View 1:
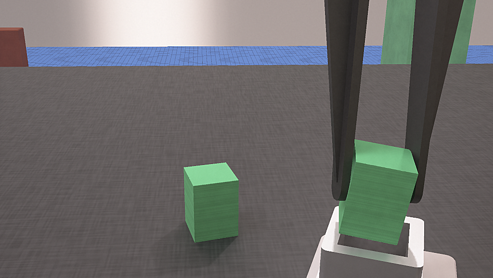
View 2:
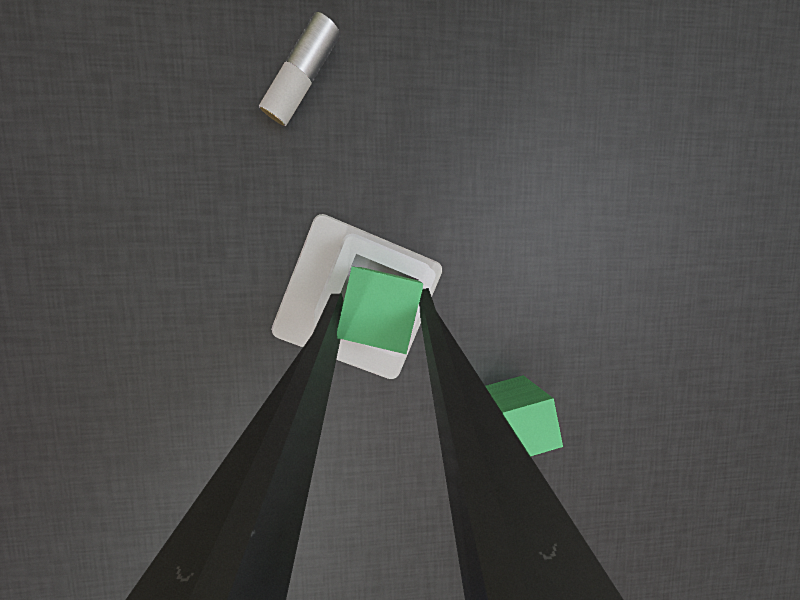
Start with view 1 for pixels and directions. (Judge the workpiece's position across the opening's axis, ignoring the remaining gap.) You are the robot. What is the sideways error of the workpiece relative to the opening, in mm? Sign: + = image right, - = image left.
-4.4 mm

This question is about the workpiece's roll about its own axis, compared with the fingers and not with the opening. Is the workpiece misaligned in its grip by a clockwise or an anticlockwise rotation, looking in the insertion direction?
Clockwise

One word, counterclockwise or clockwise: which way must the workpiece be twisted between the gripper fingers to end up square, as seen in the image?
counterclockwise

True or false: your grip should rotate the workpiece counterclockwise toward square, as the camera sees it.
True

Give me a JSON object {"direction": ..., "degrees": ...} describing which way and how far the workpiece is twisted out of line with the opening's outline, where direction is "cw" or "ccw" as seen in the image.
{"direction": "ccw", "degrees": 9}

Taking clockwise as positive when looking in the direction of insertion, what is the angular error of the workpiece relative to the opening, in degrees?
-9°

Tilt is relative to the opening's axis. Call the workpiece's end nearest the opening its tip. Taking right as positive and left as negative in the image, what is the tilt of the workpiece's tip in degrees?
-7°

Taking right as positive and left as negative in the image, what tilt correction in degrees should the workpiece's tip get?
7°
